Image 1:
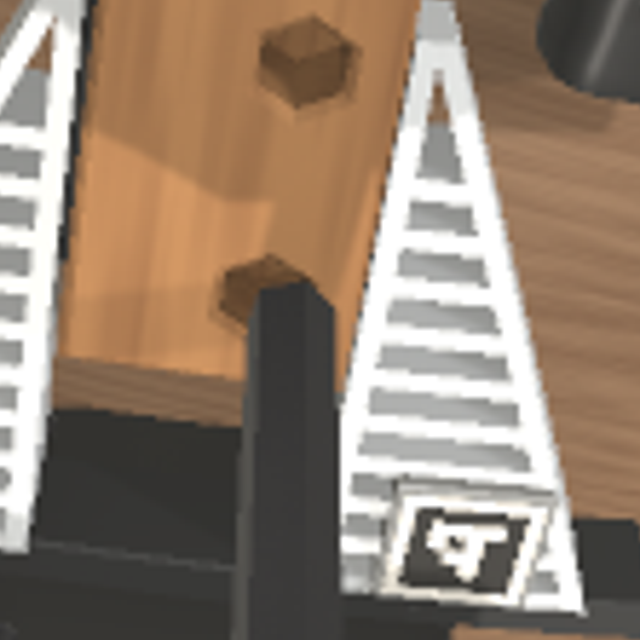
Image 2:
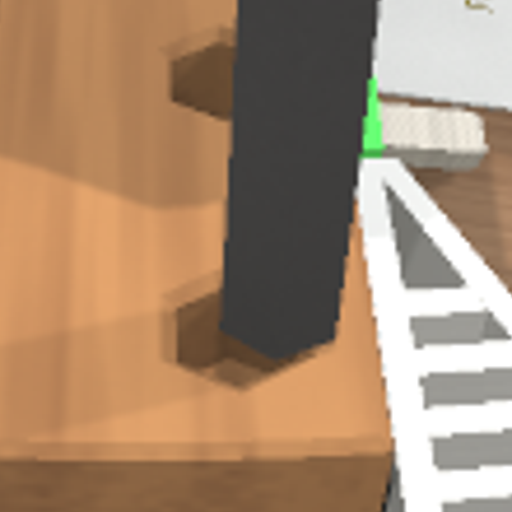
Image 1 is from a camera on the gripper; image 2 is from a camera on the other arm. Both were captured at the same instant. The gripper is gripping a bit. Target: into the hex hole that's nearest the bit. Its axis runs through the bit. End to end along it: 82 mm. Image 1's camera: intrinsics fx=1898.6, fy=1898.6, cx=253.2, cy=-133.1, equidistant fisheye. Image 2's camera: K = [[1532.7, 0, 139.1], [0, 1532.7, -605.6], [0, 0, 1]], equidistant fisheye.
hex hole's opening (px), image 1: x=262, y=301
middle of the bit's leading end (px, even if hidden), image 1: x=291, y=312
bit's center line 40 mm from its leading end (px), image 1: x=287, y=622
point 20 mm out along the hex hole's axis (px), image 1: x=257, y=440
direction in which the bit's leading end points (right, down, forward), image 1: [0.03, -0.38, 0.92]
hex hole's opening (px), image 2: x=236, y=325
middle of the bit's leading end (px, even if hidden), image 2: x=280, y=314
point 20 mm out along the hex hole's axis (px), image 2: x=251, y=115
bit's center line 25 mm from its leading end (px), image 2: x=306, y=35
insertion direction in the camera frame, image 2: [0.00, 0.95, 0.32]
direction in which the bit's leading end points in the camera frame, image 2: [0.00, 0.95, 0.32]
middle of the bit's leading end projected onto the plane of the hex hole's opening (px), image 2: x=279, y=324
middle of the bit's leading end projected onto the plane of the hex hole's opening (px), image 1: x=291, y=305

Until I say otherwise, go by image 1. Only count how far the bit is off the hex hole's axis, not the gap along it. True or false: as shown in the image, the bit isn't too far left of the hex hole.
True

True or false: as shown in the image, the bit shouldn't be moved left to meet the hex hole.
False

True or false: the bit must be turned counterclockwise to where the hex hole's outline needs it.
True

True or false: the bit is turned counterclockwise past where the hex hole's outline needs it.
False
